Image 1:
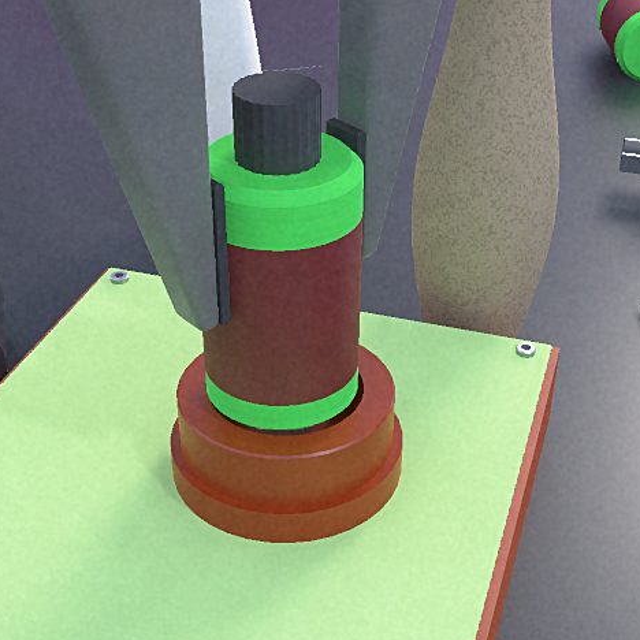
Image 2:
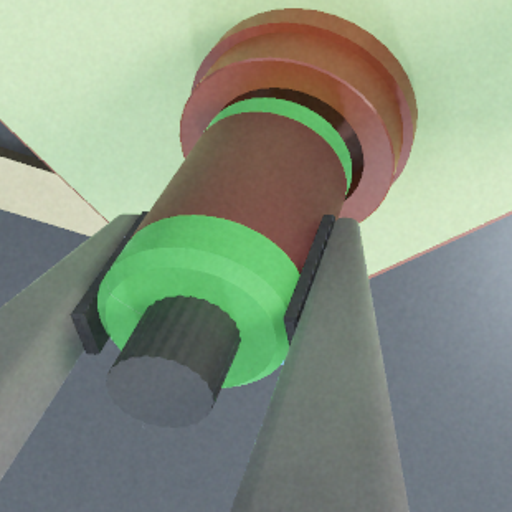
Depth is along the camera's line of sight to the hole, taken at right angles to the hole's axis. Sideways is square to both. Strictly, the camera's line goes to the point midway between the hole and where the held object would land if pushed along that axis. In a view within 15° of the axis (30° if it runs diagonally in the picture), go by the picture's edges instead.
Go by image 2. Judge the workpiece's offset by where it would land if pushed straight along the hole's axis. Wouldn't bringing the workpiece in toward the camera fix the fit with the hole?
Yes
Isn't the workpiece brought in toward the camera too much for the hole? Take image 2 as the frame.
No
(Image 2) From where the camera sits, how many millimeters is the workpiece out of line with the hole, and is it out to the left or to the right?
1.0 mm, to the left
